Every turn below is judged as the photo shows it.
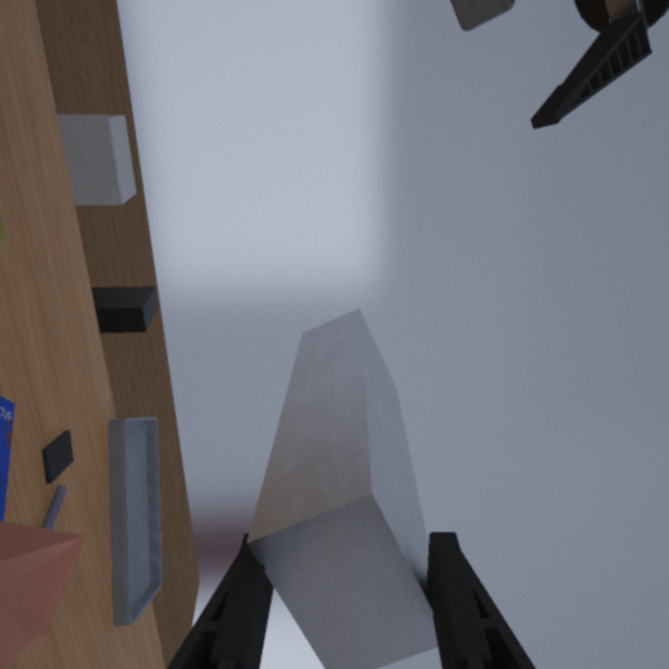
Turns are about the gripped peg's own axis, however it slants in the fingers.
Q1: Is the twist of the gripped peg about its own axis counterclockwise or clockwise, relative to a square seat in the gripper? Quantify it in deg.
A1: Counterclockwise, 24°
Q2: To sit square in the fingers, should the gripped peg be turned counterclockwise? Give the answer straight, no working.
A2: No
